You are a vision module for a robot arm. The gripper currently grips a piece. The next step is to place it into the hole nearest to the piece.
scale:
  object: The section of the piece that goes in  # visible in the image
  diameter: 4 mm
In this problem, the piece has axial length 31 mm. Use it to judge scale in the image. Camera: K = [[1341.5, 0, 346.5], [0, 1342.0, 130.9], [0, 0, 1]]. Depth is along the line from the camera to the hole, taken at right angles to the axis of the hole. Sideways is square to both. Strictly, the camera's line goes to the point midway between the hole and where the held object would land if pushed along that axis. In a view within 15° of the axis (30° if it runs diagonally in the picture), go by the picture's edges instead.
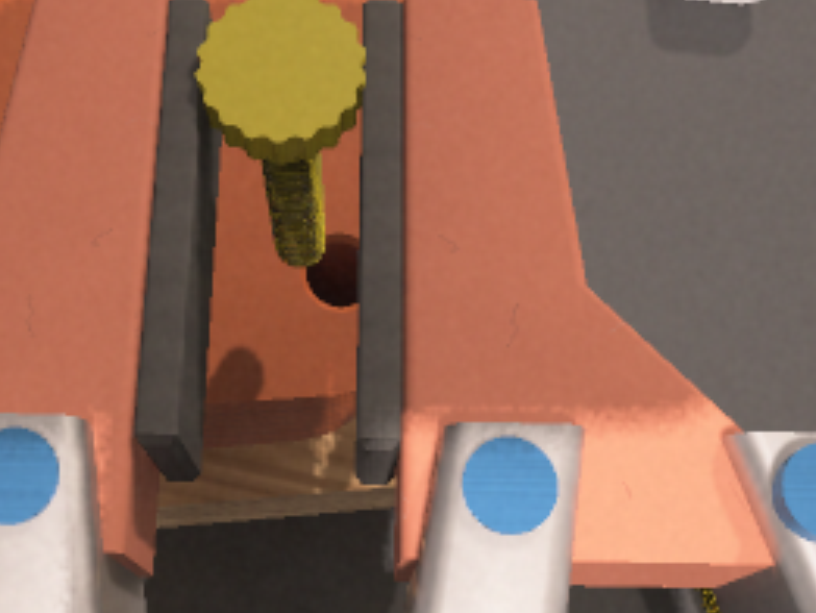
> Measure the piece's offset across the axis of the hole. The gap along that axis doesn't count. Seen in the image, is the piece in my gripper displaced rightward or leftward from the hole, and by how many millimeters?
Leftward, 3.9 mm
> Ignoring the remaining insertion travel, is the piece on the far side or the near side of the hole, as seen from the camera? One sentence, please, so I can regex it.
It is on the near side.
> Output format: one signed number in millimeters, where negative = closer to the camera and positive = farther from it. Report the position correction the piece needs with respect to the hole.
2.0
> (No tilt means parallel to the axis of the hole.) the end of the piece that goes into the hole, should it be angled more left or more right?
left
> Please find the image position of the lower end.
(300, 244)
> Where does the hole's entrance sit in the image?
(340, 272)
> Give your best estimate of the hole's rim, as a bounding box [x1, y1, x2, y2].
[307, 240, 374, 305]
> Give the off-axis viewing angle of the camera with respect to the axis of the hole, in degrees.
19.2 degrees
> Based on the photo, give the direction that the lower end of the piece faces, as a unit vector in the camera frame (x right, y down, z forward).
[0.00, 0.41, 0.91]
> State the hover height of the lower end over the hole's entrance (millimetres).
6.9 mm
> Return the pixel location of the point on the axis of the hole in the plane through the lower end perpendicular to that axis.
(356, 247)
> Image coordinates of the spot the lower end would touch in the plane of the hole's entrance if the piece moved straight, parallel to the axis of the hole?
(288, 269)
